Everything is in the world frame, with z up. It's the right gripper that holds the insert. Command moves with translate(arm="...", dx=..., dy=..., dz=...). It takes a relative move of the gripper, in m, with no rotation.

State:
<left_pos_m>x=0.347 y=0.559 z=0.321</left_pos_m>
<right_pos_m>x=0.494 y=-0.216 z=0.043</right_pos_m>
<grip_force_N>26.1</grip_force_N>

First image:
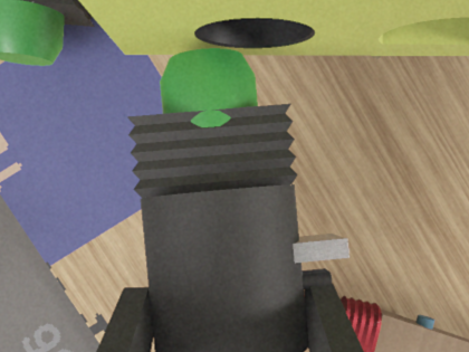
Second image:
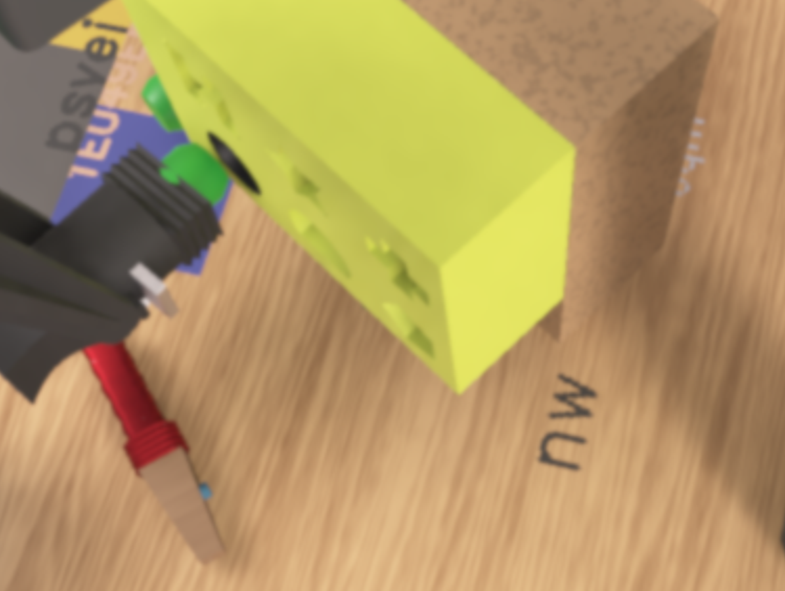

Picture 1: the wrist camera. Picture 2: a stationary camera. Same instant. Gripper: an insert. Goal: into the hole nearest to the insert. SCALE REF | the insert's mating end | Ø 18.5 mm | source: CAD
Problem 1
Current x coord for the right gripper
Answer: 0.494
